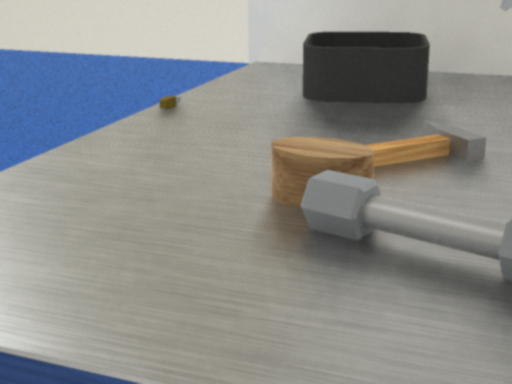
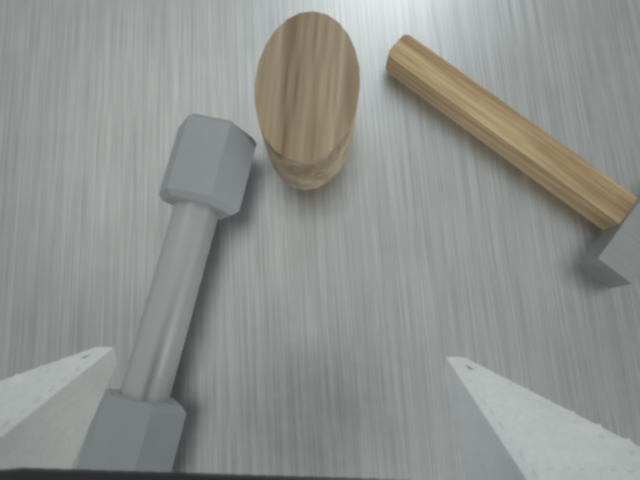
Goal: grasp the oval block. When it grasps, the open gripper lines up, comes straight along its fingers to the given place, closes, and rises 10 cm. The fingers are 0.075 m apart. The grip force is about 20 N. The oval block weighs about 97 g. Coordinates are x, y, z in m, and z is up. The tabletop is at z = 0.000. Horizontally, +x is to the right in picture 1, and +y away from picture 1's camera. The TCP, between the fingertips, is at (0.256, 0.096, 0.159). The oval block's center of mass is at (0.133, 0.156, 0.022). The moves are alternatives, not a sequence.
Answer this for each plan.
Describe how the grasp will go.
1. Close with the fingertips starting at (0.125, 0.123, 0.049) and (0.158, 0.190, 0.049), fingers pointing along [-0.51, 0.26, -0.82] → The fingers miss it, and close on air.
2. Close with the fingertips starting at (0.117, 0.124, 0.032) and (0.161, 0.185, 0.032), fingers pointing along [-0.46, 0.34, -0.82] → It's held firmly, and lifts cleanly.
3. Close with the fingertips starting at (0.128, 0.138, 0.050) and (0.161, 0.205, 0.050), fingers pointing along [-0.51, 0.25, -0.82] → The fingers miss it, and close on air.
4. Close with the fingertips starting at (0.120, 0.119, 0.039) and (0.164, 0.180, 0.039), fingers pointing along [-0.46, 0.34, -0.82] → It's held firmly, and lifts cleanly.
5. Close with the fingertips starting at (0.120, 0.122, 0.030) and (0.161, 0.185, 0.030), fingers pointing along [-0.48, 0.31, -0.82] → It's held firmly, and lifts cleanly.
